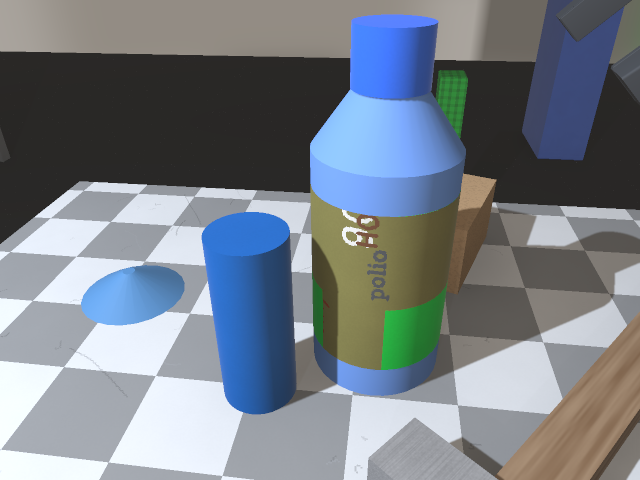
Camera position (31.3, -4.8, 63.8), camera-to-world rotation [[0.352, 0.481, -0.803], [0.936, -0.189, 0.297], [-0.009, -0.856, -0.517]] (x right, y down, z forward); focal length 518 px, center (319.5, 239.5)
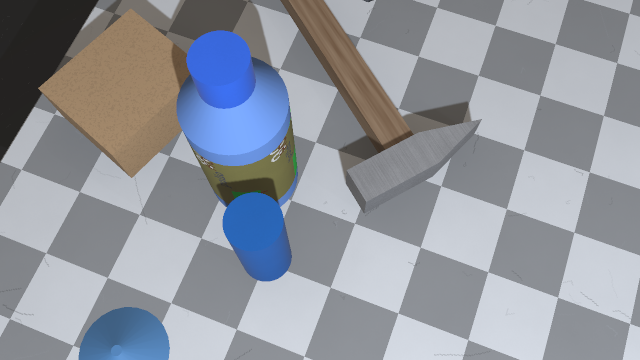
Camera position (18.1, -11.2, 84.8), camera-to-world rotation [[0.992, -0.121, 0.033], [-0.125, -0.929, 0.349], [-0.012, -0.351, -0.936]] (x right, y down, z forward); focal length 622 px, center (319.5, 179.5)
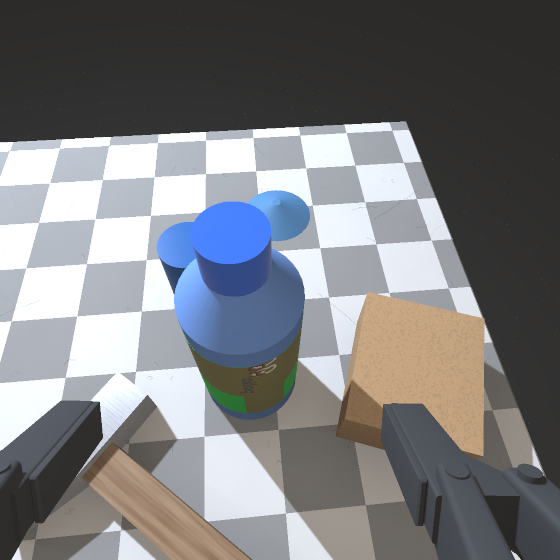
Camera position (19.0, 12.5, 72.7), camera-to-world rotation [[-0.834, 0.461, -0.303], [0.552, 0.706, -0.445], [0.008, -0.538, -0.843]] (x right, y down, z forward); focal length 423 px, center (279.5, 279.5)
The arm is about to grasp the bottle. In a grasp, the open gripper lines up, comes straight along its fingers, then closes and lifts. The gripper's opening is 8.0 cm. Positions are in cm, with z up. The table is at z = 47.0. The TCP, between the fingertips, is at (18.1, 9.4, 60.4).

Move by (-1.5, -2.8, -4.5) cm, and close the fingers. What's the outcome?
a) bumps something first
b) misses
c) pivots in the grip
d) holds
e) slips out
e
